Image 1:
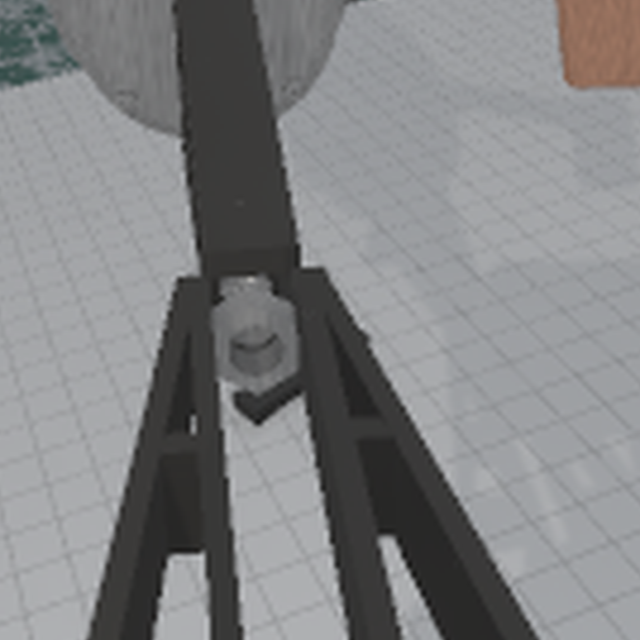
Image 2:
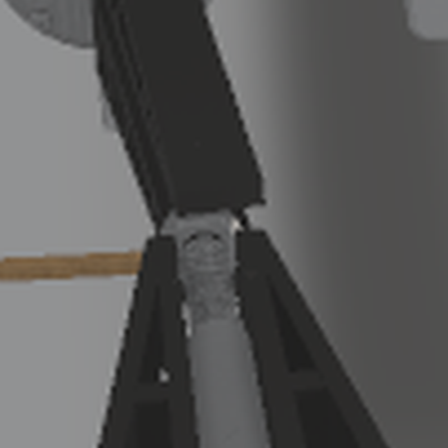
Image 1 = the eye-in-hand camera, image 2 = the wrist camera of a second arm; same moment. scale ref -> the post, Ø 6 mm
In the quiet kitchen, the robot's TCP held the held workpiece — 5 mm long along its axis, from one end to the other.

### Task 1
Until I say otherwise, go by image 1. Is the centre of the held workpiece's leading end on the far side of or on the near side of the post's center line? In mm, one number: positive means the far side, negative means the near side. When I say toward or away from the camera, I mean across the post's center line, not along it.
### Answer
0.0
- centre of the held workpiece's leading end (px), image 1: (252, 326)
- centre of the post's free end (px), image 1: (252, 324)
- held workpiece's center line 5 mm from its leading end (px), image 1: (255, 350)
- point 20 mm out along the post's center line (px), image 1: (269, 430)
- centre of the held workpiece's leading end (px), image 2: (203, 253)
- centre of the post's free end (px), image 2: (204, 255)
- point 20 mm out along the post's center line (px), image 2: (191, 171)
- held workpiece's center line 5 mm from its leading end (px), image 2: (200, 230)
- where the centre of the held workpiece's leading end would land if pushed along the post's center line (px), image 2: (204, 255)
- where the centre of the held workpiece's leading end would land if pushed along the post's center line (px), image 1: (251, 324)
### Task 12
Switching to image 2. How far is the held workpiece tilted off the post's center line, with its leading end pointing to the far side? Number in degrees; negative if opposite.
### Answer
0
